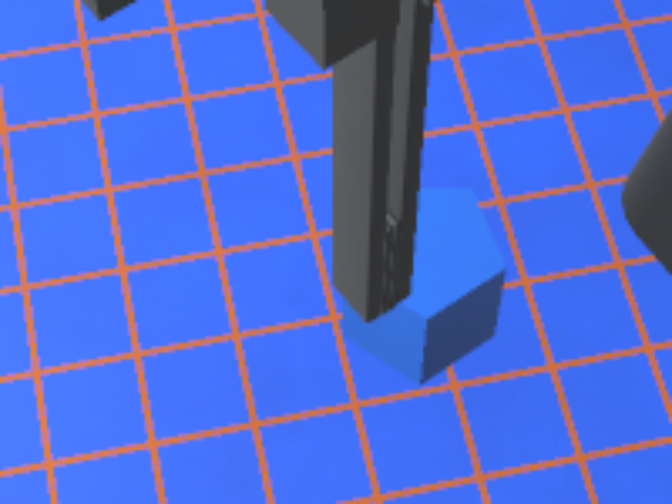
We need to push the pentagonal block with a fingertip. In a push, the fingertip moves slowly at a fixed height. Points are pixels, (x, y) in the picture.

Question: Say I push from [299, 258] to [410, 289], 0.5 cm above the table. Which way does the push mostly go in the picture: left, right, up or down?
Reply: right

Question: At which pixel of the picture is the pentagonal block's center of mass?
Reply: [421, 281]

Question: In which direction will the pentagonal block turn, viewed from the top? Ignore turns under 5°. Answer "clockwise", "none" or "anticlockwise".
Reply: clockwise
